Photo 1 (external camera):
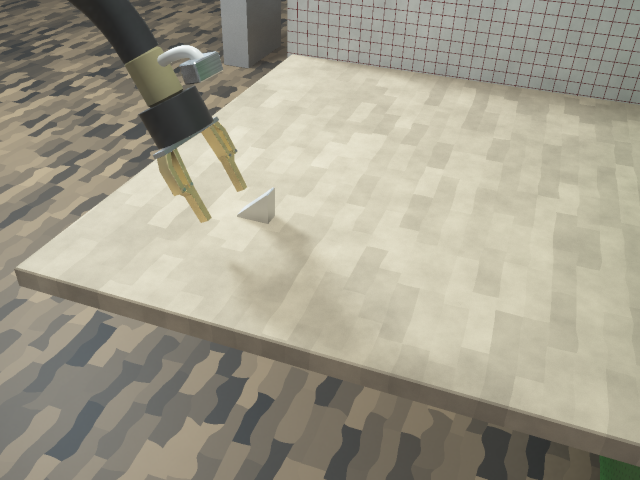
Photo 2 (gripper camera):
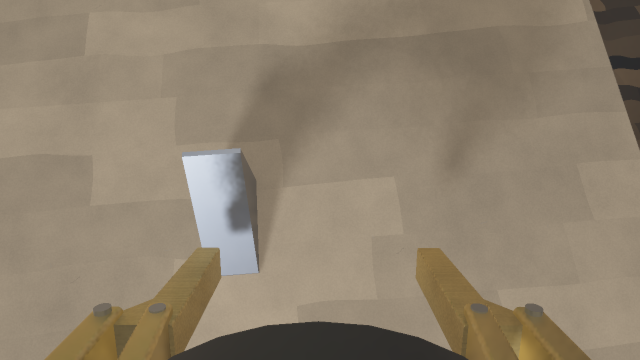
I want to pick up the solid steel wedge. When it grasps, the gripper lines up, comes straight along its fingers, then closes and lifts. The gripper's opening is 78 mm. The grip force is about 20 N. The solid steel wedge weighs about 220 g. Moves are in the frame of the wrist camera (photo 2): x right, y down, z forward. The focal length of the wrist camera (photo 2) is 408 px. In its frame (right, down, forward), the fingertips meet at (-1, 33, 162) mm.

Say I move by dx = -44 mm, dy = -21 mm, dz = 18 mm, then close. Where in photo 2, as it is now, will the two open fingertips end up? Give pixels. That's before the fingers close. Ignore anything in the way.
(131, 208) and (308, 208)

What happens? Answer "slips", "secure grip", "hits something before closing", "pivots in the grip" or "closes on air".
secure grip

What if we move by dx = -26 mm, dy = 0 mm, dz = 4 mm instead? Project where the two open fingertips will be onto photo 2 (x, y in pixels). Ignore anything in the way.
(159, 261) and (350, 261)

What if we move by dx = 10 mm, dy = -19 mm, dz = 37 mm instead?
(260, 208) and (419, 208)

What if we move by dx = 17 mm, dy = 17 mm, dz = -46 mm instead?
(240, 354) and (513, 354)

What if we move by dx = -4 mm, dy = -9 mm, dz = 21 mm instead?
(223, 233) and (397, 234)
